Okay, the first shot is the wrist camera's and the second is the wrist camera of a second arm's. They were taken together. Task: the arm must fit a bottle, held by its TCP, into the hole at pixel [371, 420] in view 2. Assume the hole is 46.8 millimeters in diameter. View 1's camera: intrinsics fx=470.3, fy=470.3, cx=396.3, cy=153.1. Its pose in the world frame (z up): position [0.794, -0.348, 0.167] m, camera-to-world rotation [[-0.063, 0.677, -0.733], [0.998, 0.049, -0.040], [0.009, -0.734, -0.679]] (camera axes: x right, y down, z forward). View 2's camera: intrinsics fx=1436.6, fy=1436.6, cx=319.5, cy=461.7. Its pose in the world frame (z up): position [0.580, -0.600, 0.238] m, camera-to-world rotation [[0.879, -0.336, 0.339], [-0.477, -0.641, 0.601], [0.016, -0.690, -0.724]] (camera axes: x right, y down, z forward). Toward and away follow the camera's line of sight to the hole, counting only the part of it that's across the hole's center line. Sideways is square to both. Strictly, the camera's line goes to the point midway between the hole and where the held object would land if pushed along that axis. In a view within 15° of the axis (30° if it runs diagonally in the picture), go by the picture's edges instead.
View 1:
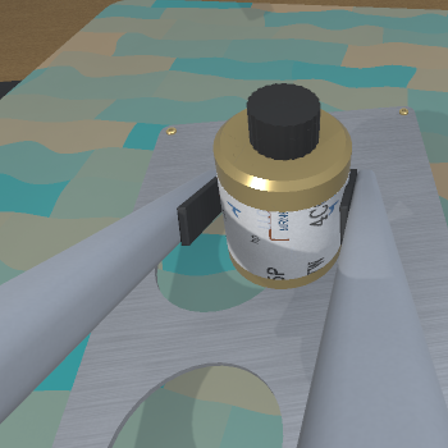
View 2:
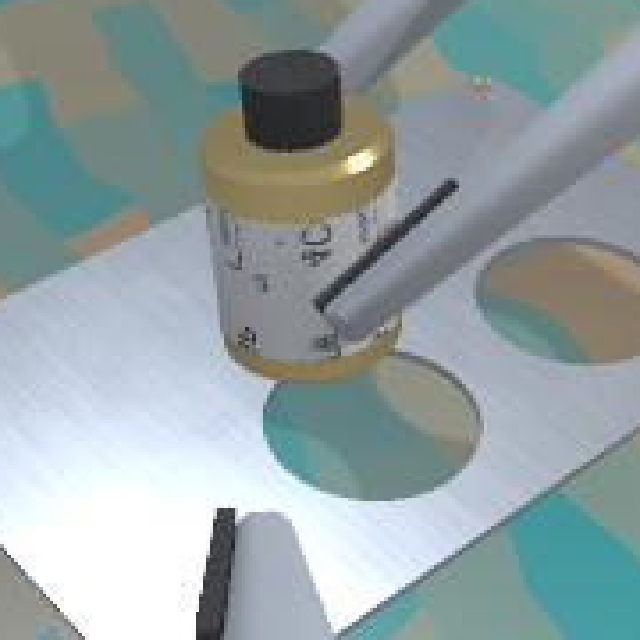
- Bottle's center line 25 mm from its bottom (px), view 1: (285, 196)
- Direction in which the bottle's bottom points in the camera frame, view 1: [-0.15, 0.74, 0.66]
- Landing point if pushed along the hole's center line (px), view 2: (312, 355)
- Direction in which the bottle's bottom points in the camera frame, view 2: [0.07, 0.76, 0.64]
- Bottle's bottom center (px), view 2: (312, 336)

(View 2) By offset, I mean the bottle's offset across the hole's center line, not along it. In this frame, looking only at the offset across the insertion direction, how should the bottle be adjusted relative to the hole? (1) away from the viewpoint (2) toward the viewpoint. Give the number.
2

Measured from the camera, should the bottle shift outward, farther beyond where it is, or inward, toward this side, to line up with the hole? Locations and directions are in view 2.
Inward
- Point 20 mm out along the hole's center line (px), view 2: (376, 350)
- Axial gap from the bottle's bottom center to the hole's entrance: 5.6 mm
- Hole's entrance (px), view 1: (223, 253)

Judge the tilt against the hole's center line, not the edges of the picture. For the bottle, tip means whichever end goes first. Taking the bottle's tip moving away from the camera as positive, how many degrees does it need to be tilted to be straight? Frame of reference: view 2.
6.0°
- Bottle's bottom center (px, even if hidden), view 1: (286, 243)

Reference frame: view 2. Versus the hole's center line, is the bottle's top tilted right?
No
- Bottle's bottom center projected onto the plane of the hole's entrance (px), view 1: (288, 253)

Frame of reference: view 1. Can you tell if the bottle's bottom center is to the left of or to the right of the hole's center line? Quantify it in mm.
21.5 mm right
